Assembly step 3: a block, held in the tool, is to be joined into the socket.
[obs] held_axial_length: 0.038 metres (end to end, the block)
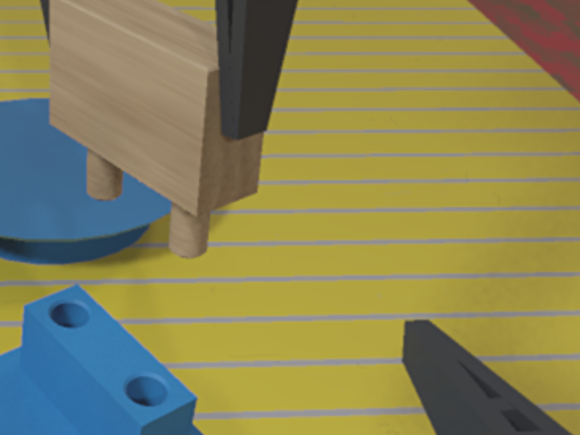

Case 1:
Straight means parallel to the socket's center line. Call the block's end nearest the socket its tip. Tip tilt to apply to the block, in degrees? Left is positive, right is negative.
+5°

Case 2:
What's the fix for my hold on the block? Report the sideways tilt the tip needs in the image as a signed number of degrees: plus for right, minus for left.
-5°

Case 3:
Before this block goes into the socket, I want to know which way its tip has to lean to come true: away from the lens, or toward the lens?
Away from the lens

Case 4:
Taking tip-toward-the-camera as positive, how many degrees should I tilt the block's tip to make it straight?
-4 degrees

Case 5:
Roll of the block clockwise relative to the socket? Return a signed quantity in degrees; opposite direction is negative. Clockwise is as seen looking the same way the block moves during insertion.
0

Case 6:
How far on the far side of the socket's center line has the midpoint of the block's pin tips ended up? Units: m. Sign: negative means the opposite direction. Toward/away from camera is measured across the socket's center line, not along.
0.0089

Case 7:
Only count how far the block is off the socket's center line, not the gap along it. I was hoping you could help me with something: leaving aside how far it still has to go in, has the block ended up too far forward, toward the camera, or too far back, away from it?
back
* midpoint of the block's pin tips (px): (144, 220)
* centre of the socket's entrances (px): (107, 349)
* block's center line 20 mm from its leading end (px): (149, 121)
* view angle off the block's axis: 59 degrees
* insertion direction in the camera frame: [-0.10, 0.83, 0.55]
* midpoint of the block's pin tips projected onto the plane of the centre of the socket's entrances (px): (129, 321)
